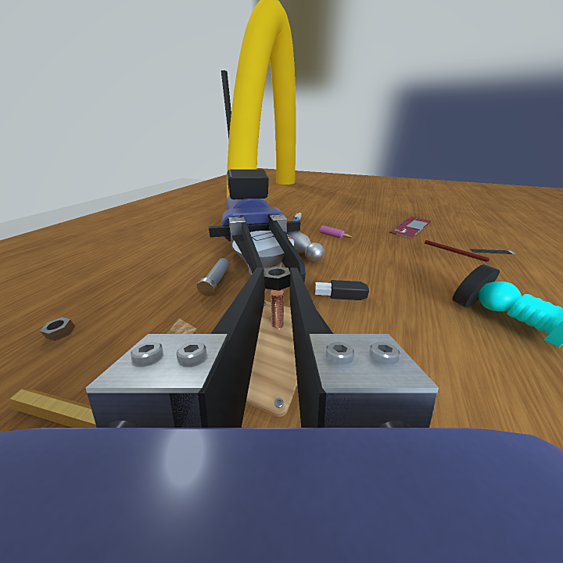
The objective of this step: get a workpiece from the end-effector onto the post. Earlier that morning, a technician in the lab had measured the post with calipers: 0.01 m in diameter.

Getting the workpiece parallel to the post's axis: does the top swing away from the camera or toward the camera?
Toward

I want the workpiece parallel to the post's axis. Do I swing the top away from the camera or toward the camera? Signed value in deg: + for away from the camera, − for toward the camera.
-9

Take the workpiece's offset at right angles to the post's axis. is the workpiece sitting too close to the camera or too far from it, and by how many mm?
too close to the camera, 13.2 mm

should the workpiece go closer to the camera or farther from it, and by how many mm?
farther from the camera, 13.2 mm
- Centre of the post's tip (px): (277, 291)
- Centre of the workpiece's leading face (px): (277, 284)
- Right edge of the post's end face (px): (283, 291)
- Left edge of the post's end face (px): (270, 291)
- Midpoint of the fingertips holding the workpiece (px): (277, 281)
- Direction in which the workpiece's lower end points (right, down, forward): [0.05, 0.90, 0.44]
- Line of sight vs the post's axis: 53 deg
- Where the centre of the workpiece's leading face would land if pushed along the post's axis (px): (277, 303)
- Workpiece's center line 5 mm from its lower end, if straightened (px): (277, 277)
